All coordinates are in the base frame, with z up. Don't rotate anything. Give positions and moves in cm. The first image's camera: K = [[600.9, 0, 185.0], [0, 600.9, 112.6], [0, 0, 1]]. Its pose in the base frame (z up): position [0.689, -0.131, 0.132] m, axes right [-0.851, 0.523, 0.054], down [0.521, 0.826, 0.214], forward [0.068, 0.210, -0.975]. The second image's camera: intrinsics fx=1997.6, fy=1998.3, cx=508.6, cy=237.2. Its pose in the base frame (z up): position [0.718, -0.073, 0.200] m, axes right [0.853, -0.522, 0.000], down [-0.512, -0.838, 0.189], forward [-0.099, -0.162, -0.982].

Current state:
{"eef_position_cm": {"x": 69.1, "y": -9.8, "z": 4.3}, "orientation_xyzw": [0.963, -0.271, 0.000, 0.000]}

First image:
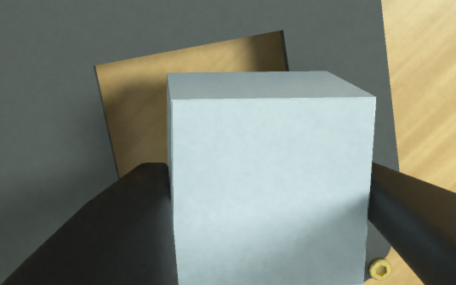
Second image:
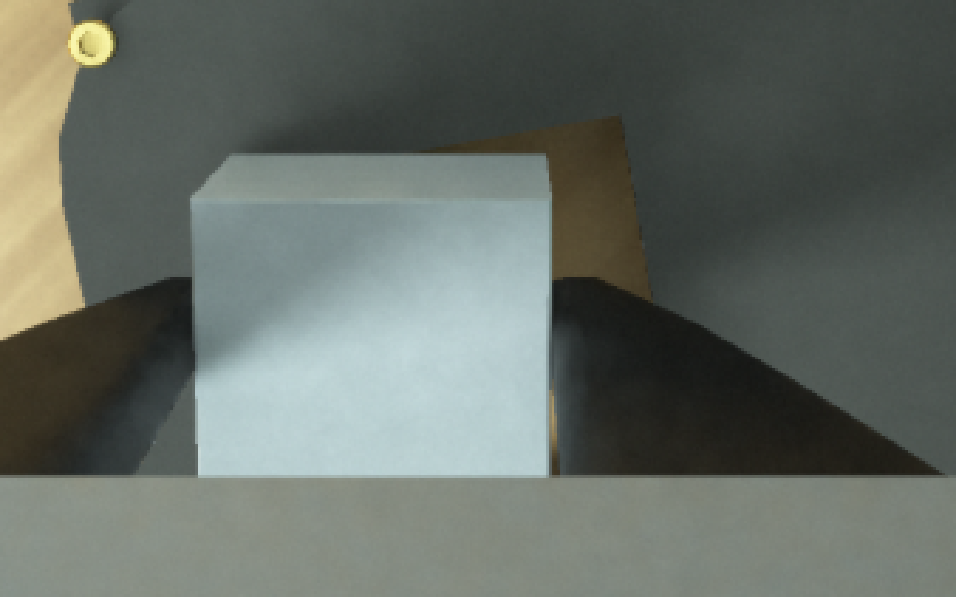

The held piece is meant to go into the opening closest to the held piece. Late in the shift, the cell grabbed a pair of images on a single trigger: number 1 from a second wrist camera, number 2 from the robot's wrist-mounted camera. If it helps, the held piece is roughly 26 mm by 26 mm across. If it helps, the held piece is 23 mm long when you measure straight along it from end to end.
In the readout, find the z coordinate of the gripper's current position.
4.3

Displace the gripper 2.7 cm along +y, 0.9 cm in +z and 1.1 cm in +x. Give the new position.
{"x": 70.2, "y": -7.1, "z": 5.2}
